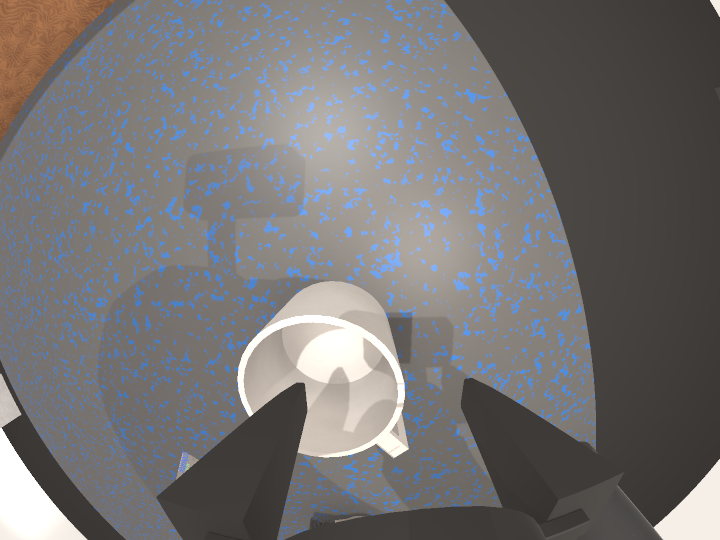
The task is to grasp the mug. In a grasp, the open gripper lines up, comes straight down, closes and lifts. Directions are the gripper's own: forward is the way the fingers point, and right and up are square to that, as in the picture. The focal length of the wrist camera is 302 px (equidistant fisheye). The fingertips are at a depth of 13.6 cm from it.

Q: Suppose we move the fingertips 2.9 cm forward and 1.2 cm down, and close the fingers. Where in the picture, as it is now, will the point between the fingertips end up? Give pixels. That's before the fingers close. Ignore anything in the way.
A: (381, 387)

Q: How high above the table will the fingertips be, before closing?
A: 6.5 cm

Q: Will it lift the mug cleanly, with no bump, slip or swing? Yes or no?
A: Yes
